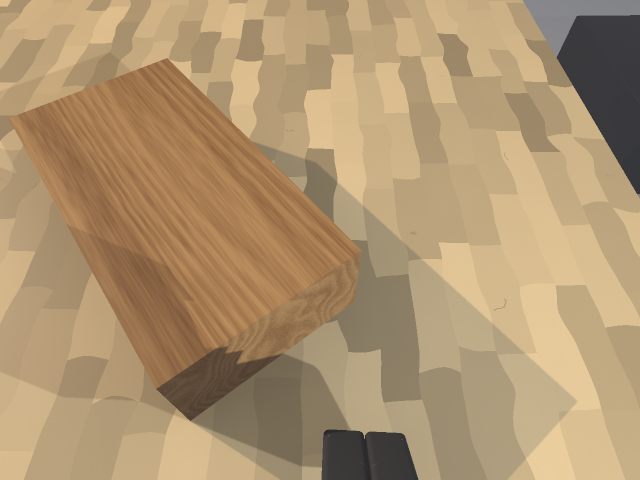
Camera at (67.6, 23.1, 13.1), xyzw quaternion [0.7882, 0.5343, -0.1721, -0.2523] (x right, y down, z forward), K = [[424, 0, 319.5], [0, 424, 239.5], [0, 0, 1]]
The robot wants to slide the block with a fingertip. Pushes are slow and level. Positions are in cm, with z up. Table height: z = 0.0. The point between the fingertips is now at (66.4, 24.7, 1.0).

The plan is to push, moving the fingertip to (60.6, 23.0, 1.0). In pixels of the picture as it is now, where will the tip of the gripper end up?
(238, 293)

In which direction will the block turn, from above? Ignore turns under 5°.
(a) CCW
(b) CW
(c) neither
c

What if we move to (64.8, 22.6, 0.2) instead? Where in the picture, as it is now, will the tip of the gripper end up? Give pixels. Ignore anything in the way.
(267, 436)

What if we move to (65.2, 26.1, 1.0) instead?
(388, 394)
